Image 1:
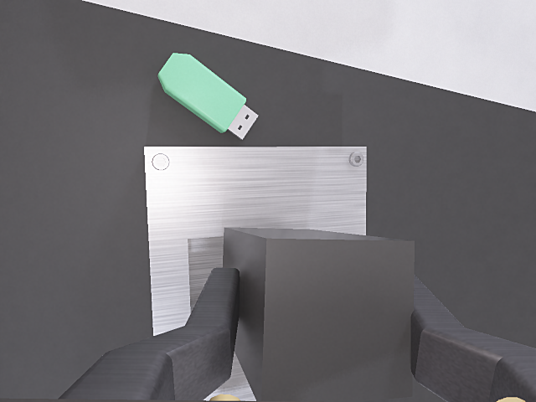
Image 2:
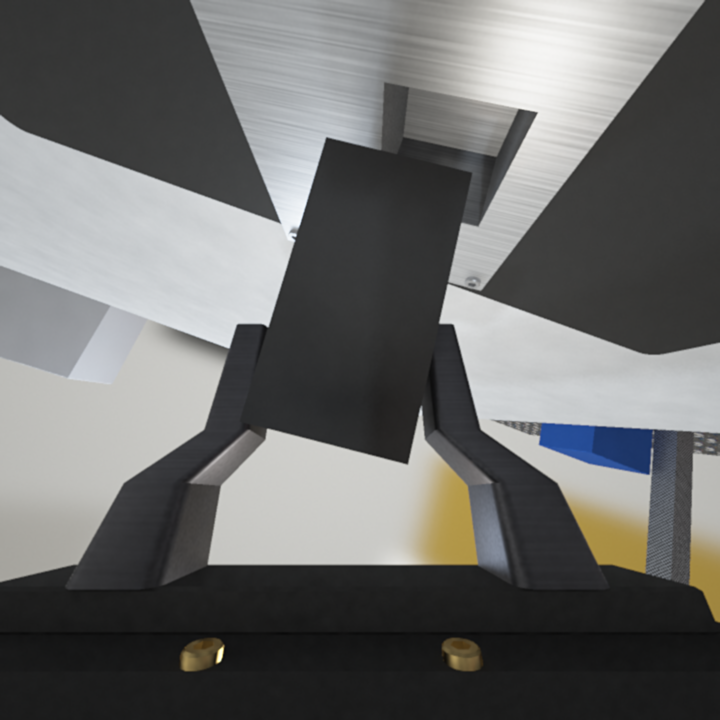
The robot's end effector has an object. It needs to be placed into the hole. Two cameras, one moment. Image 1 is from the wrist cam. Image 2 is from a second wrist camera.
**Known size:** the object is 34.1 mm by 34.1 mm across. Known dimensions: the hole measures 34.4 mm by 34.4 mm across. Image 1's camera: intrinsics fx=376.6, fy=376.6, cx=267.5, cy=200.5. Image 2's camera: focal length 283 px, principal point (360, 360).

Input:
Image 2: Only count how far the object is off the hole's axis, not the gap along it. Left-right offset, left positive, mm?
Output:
10 mm
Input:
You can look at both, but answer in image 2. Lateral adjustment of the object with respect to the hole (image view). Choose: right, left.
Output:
Right
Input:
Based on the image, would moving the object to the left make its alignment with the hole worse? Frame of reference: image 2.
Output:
Yes
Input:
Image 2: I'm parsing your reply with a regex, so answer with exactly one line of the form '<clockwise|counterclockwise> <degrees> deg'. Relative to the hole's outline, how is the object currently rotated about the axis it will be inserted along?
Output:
clockwise 5 deg
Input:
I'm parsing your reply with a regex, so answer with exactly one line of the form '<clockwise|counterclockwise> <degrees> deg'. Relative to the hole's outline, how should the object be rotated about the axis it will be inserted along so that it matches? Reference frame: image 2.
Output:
counterclockwise 5 deg
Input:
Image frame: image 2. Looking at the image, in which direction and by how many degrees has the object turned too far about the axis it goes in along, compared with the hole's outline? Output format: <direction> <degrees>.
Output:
clockwise 5
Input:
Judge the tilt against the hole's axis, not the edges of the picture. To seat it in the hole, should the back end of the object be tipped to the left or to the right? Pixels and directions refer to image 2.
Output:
left
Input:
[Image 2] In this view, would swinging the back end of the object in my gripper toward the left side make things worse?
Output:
No
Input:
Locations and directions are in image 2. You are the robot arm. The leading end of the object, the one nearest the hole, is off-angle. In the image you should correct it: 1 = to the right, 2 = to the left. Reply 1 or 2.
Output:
1
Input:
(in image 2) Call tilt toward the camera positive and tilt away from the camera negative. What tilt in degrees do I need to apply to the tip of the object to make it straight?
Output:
-6°
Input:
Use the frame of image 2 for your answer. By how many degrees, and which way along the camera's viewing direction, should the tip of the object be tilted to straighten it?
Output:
6° away from the camera
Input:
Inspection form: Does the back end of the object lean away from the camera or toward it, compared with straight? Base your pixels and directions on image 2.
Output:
The back end leans 6° away from the camera.
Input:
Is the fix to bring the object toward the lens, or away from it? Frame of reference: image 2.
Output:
Toward the lens, 5 mm.
